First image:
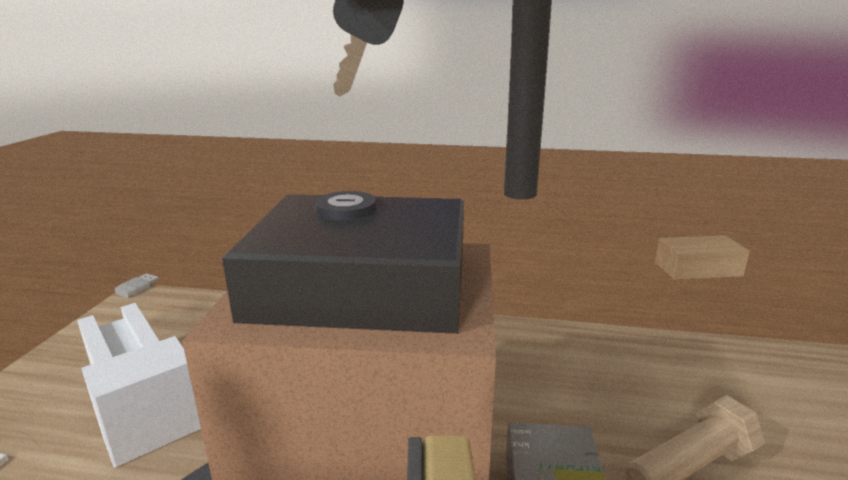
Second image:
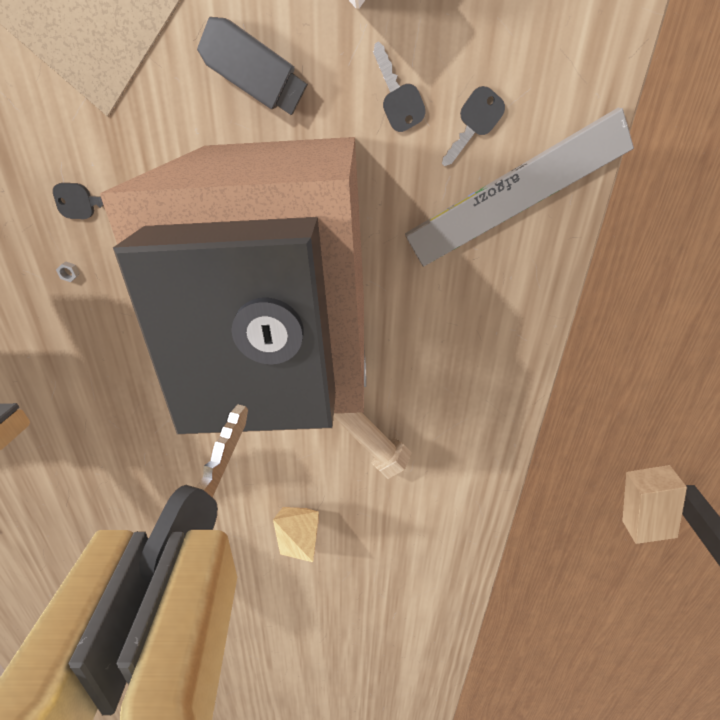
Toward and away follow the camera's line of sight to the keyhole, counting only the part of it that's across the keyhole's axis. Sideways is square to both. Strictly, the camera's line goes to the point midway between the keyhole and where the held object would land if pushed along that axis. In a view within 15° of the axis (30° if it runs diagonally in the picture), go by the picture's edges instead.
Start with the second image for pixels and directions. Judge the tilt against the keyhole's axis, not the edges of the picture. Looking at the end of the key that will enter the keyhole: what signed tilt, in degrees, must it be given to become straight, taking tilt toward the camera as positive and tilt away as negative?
-30.7°

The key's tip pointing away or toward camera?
toward

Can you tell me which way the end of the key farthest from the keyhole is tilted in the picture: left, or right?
Left

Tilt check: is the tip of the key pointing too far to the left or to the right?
right
